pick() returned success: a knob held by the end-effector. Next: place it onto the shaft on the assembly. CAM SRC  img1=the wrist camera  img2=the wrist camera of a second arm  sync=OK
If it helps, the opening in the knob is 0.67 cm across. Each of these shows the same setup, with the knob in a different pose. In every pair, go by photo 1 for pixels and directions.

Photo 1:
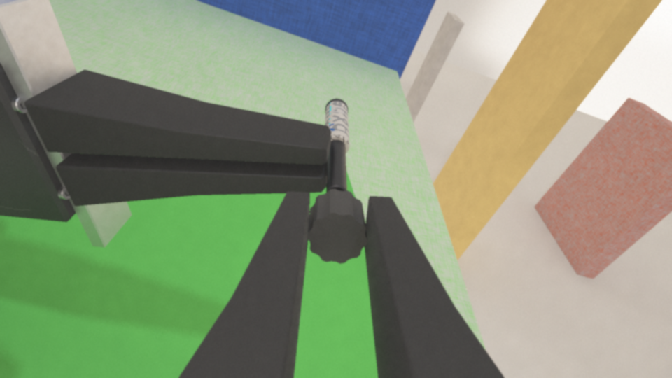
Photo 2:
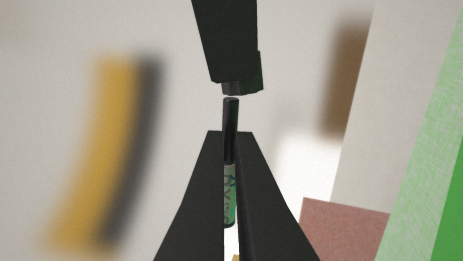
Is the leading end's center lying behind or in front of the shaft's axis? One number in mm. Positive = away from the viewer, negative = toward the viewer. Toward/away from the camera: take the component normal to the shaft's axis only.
4

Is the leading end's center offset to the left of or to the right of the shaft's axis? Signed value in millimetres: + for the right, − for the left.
0

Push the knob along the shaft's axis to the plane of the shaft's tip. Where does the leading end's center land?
(337, 205)

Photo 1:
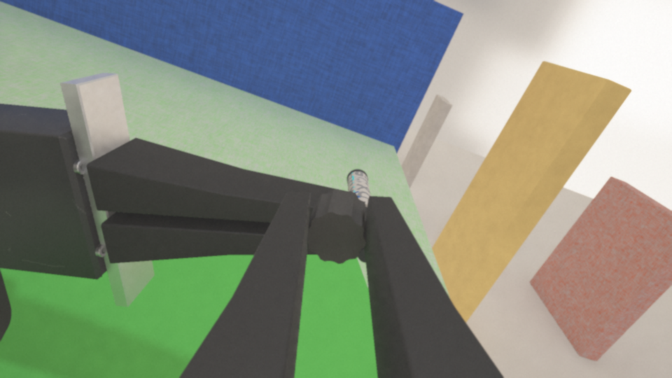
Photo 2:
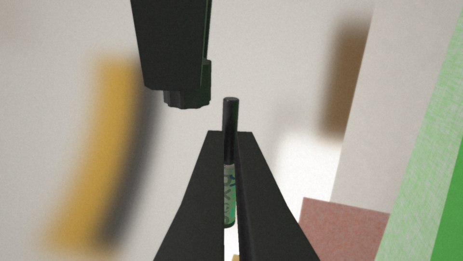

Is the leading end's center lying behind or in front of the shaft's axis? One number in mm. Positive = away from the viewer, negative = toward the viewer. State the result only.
-17

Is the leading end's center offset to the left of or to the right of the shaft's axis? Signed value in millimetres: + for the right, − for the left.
-7

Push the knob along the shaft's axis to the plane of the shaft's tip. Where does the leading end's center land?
(340, 211)

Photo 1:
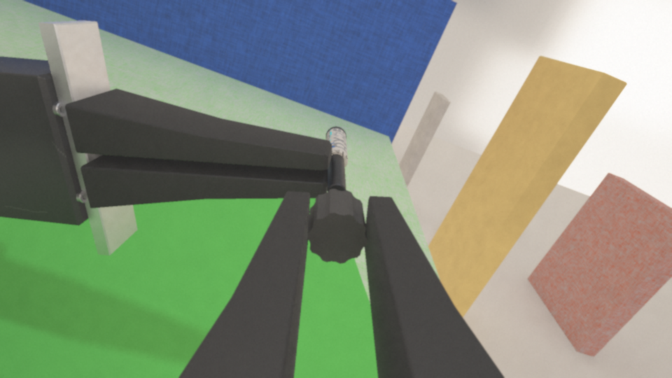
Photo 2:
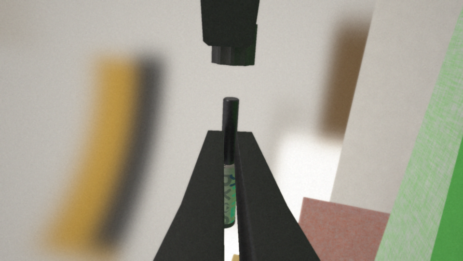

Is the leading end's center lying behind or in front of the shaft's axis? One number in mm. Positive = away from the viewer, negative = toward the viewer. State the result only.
0

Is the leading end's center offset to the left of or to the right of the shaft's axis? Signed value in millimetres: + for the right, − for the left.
0

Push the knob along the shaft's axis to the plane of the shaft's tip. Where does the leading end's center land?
(336, 192)

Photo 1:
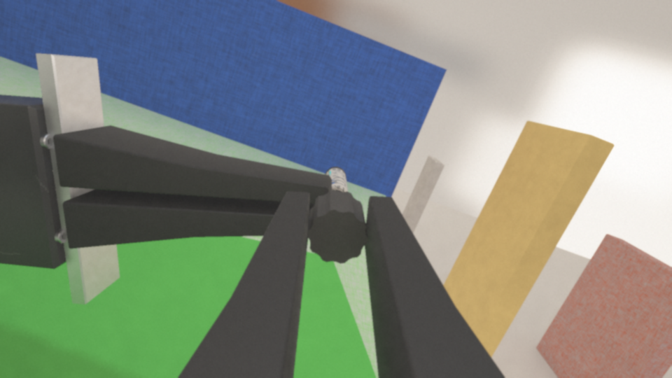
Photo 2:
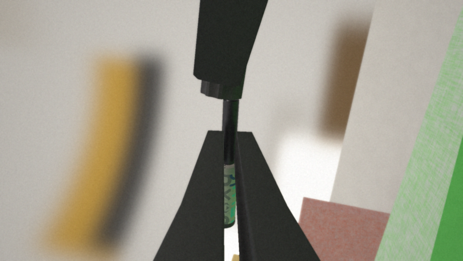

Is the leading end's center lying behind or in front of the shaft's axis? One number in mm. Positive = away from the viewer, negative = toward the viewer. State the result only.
-4

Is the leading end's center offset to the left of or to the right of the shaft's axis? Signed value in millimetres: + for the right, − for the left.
0

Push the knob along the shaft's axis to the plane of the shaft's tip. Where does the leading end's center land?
(336, 213)
